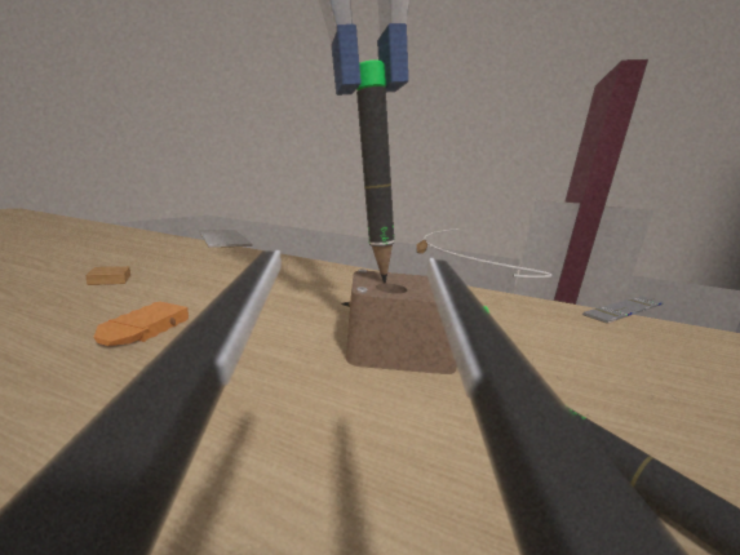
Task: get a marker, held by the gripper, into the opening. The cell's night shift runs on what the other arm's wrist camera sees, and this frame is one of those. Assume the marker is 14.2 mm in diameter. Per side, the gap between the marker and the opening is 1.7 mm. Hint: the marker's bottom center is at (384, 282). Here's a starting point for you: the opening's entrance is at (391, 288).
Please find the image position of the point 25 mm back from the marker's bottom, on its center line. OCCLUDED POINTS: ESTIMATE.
(381, 239)
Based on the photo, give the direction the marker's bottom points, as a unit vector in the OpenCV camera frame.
[0.10, 0.95, 0.31]
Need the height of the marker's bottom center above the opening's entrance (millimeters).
0.3
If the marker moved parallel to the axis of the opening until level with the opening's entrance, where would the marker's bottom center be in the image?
(384, 283)
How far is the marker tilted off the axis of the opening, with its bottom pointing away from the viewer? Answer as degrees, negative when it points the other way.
2
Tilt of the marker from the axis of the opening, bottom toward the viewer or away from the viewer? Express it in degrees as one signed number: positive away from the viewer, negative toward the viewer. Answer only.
2
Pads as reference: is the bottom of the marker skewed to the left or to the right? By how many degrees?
0°
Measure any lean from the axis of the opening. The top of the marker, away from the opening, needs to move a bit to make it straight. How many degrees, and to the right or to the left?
10° to the right
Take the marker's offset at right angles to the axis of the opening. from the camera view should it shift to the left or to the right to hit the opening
to the right
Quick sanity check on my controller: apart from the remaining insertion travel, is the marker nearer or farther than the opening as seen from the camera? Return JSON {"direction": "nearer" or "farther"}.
{"direction": "farther"}
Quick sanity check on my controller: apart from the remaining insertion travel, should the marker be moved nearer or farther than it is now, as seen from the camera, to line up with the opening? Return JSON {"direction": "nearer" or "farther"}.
{"direction": "nearer"}
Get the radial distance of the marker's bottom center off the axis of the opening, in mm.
9.0
